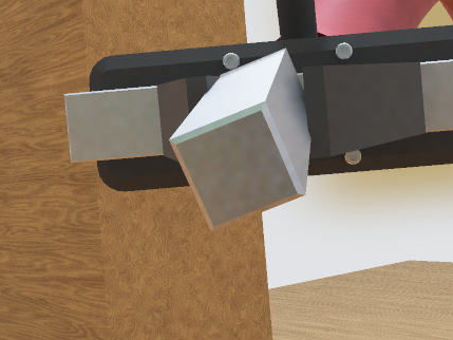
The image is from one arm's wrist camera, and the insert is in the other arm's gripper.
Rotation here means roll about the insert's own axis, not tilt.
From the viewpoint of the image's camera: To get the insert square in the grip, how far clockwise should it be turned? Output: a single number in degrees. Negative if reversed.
17

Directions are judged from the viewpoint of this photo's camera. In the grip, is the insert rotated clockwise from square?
no

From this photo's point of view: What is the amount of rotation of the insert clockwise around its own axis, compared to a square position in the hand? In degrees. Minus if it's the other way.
-17

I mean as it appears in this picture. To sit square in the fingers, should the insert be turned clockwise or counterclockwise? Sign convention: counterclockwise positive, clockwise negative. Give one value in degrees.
-17
